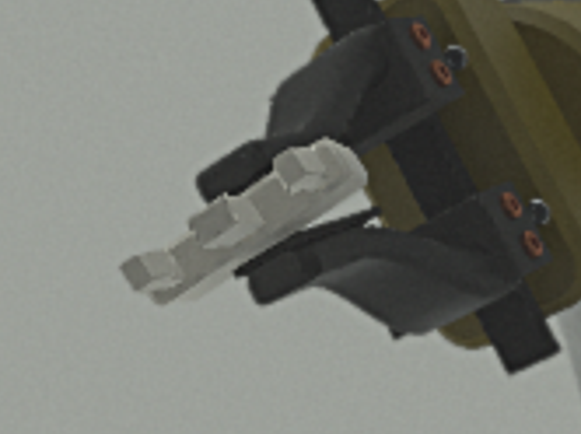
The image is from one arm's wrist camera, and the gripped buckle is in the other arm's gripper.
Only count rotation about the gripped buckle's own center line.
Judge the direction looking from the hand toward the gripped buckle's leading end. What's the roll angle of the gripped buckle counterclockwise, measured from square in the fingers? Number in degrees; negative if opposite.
-6
